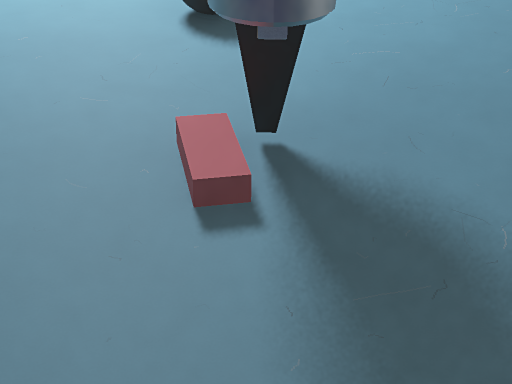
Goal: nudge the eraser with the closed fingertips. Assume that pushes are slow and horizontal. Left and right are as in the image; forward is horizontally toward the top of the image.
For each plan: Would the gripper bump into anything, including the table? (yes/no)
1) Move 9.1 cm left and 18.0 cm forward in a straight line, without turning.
no
